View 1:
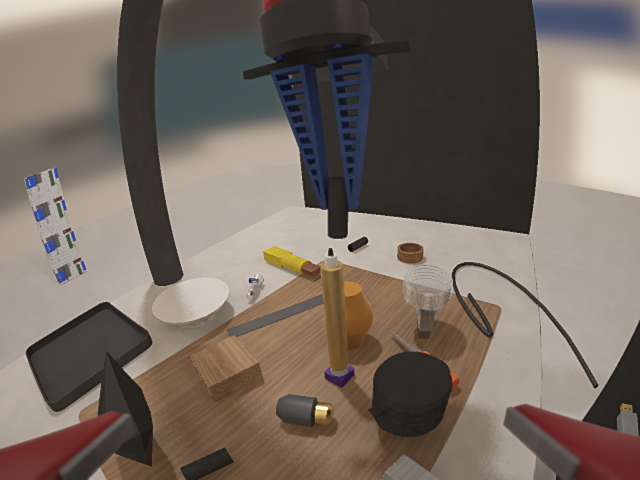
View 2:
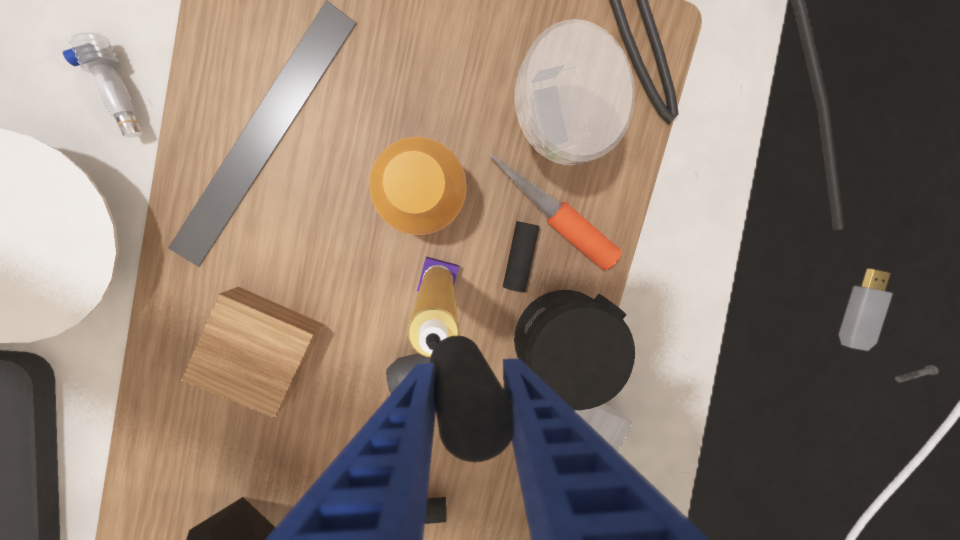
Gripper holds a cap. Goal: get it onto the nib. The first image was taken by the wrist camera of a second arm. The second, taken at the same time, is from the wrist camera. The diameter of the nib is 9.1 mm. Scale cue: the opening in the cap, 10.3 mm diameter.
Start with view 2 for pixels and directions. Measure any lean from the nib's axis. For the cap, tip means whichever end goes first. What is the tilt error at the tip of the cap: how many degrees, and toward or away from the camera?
4° away from the camera
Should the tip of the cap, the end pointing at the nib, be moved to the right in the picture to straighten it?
Yes
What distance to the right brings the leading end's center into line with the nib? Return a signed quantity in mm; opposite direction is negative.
-6.3
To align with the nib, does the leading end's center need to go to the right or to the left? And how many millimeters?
6.3 mm left
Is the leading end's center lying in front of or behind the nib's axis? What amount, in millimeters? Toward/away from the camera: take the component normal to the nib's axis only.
0.8 mm behind
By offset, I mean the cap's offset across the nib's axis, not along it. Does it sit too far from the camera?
Yes.
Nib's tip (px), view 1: [330, 248]
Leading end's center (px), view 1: [337, 235]
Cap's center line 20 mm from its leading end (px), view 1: [338, 206]
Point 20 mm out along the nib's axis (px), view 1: [328, 221]
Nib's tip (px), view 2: [432, 345]
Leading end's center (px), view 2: [455, 360]
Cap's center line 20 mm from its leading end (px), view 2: [465, 386]
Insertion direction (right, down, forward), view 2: [-0.09, -0.14, 0.99]
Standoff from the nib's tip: 10.8 mm
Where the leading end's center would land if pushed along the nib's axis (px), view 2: [454, 347]
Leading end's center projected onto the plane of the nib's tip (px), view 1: [338, 250]
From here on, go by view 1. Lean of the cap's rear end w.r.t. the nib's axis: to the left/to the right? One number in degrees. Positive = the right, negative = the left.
5
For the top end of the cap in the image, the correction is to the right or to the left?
left
